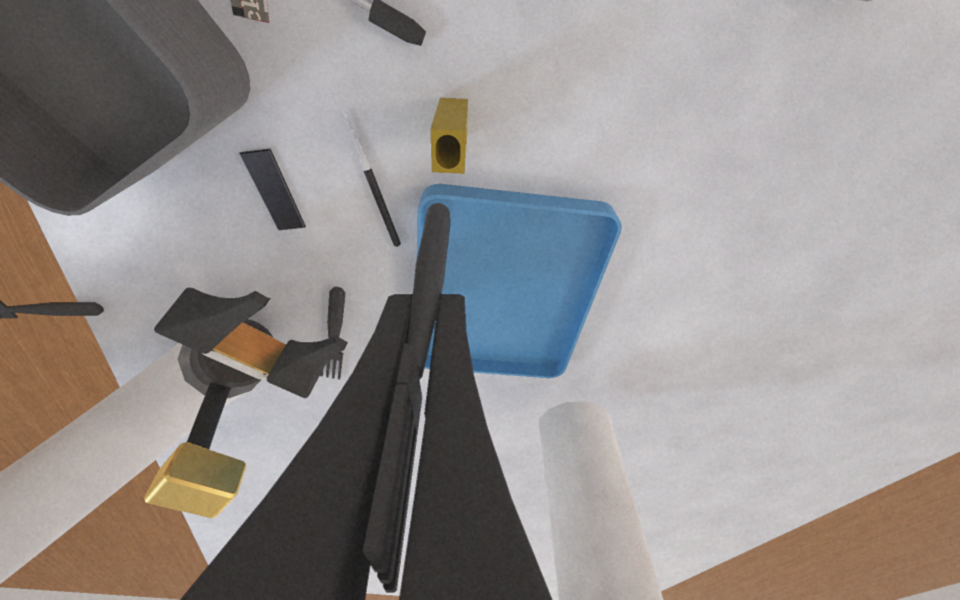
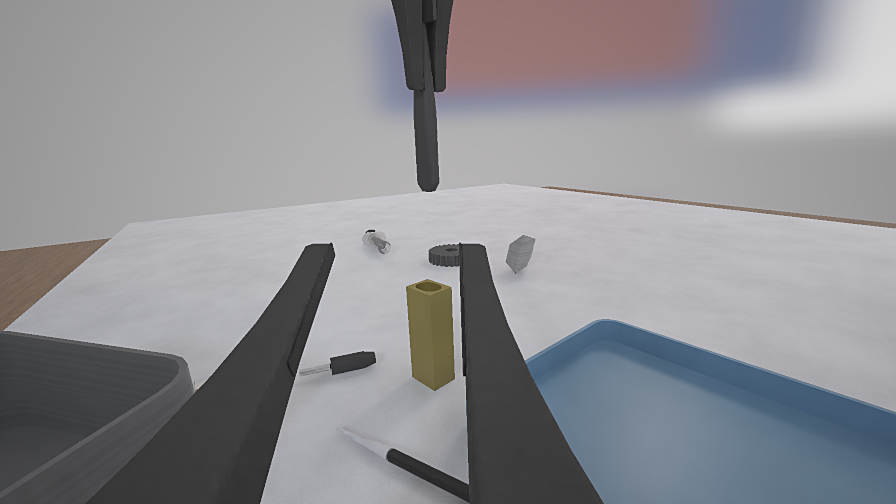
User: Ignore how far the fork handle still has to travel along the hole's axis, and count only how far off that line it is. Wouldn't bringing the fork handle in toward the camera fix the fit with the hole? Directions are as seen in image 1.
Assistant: Yes

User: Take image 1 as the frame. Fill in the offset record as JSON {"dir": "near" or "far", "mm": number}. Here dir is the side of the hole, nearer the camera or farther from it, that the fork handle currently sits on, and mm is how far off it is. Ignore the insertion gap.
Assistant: {"dir": "far", "mm": 4.0}

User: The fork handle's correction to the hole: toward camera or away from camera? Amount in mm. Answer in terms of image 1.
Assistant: Toward camera, 4.0 mm.

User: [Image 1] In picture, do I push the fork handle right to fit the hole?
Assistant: No

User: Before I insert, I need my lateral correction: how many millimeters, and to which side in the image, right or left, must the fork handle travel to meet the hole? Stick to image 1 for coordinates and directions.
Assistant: 0.7 mm, left
